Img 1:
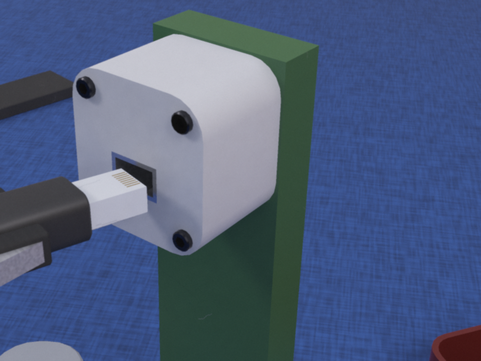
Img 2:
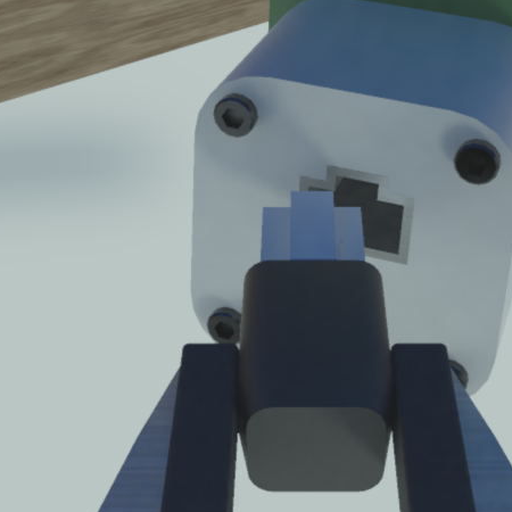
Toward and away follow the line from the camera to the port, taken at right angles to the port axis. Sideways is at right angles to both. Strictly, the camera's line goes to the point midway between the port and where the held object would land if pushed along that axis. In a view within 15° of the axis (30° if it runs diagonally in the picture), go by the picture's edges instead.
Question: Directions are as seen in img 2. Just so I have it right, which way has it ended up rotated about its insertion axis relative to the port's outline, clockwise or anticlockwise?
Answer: Anticlockwise
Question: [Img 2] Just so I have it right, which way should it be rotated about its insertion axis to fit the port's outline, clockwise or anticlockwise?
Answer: Clockwise
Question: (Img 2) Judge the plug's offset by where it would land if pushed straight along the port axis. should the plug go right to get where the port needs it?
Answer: yes
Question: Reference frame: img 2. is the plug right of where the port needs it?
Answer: no
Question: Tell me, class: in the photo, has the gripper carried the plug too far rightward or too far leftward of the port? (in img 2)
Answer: It has carried it too far leftward.
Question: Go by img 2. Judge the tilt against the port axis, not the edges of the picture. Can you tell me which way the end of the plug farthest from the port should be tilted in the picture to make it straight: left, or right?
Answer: Left
